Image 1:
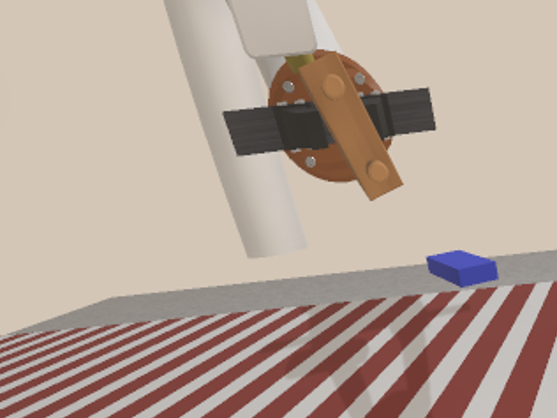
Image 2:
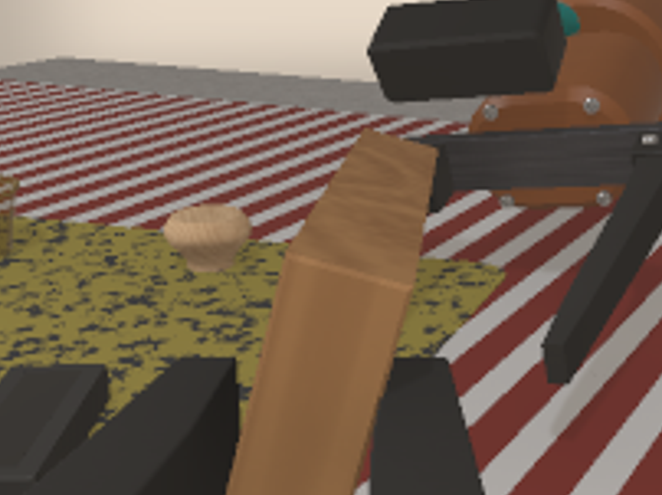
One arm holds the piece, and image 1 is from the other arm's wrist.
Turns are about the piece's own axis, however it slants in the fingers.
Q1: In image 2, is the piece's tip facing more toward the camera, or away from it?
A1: away
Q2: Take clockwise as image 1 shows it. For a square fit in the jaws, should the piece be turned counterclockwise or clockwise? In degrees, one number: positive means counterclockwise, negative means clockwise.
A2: -16.3
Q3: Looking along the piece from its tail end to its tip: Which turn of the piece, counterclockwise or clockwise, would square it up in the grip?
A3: counterclockwise
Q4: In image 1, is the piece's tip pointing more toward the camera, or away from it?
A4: toward
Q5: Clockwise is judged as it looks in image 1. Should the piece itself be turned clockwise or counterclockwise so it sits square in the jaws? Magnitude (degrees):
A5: clockwise, 16.3 degrees
